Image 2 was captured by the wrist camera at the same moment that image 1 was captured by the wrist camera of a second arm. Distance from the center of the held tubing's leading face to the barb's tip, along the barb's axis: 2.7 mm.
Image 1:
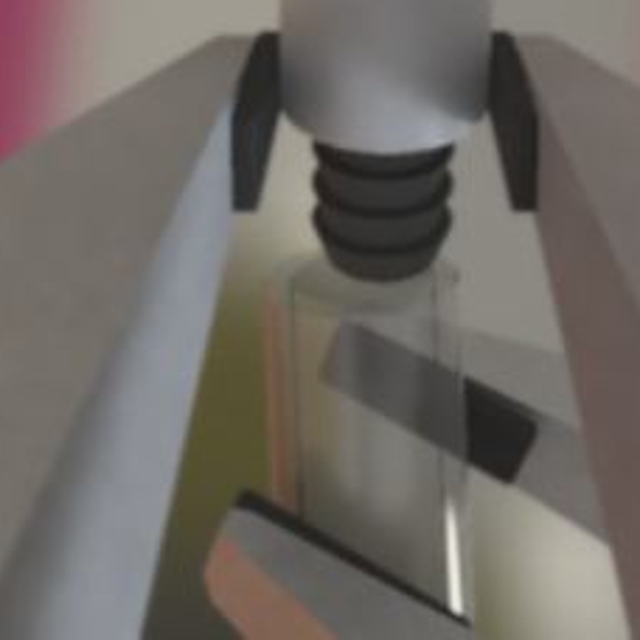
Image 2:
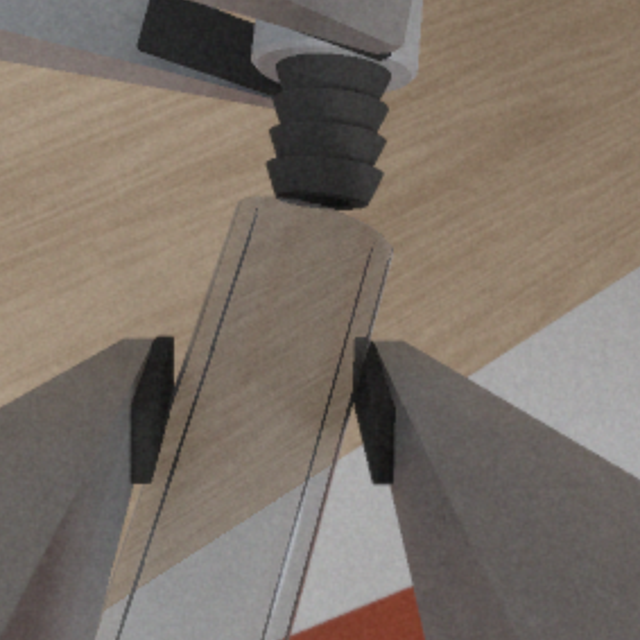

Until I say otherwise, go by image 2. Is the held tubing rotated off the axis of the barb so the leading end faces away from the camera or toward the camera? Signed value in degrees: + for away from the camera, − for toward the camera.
+8.4
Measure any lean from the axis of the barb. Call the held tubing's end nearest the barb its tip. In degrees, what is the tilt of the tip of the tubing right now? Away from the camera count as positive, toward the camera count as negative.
+8.4°
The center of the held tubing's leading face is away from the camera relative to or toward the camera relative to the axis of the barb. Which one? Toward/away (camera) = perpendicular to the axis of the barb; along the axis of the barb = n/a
Away
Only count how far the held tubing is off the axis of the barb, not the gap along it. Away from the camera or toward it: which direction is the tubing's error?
Away from the camera.
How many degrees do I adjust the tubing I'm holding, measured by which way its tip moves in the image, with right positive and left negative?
-11.0°
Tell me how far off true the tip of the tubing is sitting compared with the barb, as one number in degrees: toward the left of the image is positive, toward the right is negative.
-11.0°
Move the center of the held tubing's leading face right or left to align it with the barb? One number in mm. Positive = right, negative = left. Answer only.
+0.5
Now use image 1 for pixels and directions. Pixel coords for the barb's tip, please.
(381, 250)
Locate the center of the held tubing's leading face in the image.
(361, 275)
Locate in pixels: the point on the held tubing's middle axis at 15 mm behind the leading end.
(368, 442)
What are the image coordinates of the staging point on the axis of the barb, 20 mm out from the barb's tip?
(377, 441)
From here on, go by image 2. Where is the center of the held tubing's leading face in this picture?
(314, 228)
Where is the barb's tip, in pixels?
(321, 201)
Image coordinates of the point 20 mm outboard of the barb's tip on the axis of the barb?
(303, 397)
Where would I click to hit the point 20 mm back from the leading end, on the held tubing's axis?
(257, 415)
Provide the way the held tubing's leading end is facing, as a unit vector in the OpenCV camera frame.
[0.29, -0.89, 0.36]
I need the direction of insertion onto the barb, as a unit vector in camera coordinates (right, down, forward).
[0.10, -0.97, 0.24]
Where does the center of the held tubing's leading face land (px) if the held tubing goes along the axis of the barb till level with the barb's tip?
(316, 203)
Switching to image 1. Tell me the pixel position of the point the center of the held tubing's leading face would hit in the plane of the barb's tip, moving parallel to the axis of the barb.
(362, 248)
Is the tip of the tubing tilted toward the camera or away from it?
away
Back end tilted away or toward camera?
toward
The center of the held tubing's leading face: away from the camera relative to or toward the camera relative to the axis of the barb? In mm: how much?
0.2 mm away
